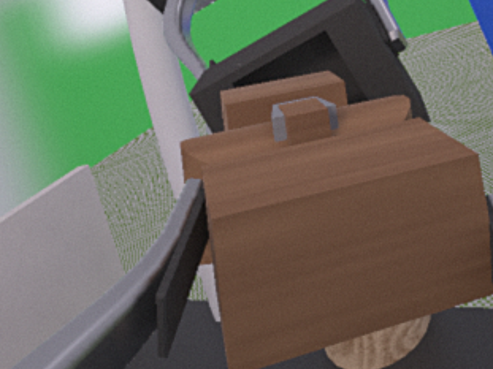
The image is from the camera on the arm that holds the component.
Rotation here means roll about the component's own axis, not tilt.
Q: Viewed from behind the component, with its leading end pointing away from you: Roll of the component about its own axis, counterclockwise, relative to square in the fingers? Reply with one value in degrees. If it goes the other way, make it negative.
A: 7.8
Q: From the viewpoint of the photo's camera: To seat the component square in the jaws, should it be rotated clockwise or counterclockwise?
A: clockwise
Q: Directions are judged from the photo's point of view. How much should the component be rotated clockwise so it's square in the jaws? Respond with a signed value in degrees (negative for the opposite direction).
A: 7.8
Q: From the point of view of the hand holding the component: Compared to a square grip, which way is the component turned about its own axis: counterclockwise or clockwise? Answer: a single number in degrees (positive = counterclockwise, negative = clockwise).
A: 7.8
